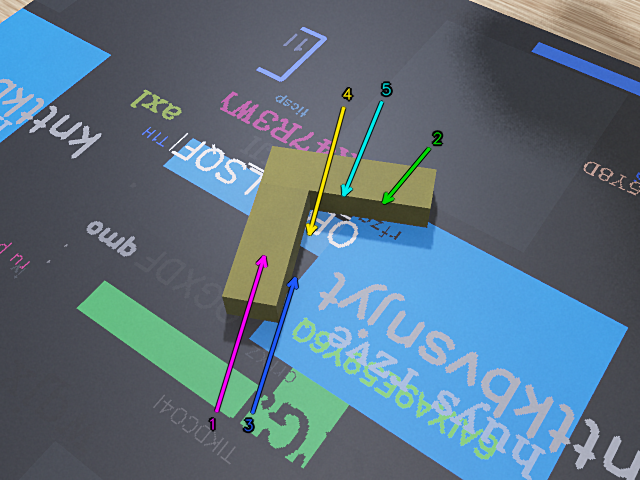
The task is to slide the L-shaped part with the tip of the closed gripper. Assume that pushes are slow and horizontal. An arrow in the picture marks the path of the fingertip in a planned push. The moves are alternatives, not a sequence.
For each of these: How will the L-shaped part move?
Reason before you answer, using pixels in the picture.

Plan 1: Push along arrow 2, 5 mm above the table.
Center of mass: (314, 213)
Path: (428, 148) to (384, 202)
Looking along the push, its line passes 21 mm left of the center of mass.
Pushing on the left turns it clockwise.
Answer: It slides, and turns clockwise by about 25° (seen from above).

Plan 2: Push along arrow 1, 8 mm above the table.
Center of mass: (314, 213)
Path: (216, 411) to (264, 257)
Looking along the push, its line passes 15 mm left of the center of mass.
Pushing on the left turns it clockwise.
Answer: It slides, and turns clockwise by about 15° (seen from above).

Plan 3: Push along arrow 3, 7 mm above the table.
Center of mass: (314, 213)
Path: (252, 412) to (294, 278)
The line of the push goes through the center of mass.
That leaves almost no lever to turn it.
Answer: It slides along with almost no turn.
